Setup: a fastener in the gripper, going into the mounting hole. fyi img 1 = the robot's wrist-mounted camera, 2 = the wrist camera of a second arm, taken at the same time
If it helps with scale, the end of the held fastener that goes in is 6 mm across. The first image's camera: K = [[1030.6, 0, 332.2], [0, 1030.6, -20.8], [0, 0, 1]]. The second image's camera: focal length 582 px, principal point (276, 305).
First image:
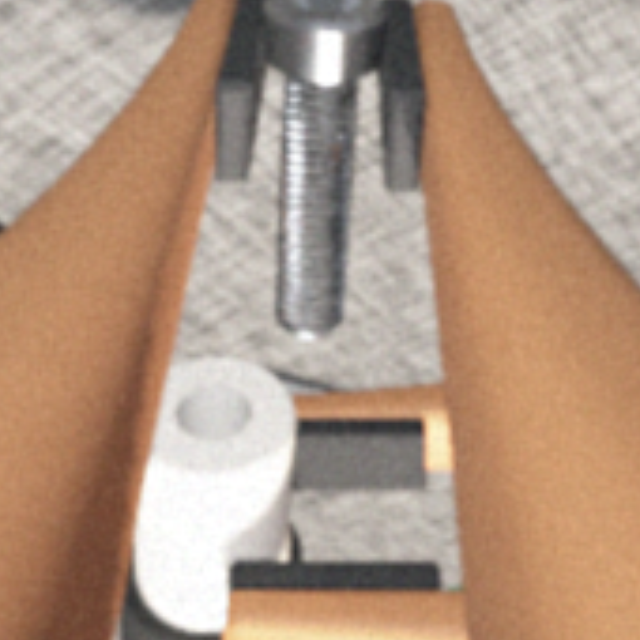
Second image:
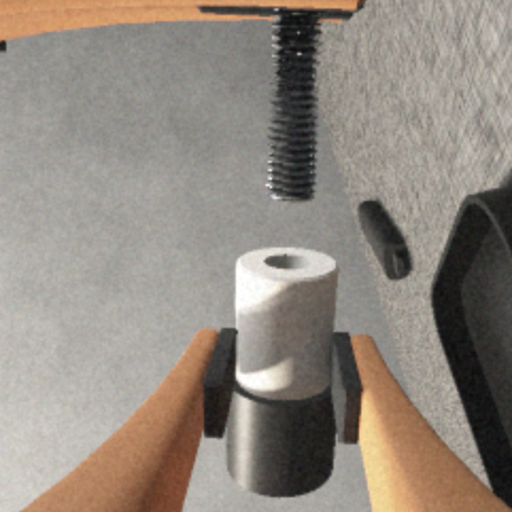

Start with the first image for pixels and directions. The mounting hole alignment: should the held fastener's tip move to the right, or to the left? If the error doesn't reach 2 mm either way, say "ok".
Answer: Left
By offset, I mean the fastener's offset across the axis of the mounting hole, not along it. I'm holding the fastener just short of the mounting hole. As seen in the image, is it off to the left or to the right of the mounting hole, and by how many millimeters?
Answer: To the right, 7.9 mm
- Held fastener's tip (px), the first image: (309, 316)
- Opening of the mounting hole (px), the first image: (214, 411)
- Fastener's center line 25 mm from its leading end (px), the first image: (323, 47)
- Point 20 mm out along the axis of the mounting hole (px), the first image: (216, 219)
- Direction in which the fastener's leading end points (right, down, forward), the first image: [-0.05, 0.93, 0.37]
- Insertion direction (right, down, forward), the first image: [-0.05, 0.93, 0.37]
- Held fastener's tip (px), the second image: (290, 197)
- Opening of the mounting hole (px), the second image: (287, 261)
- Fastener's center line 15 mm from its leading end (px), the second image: (295, 61)
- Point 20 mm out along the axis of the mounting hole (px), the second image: (293, 111)
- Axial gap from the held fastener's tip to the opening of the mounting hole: 10.7 mm
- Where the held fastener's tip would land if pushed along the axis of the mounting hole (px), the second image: (287, 281)
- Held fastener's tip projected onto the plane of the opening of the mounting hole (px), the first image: (304, 415)
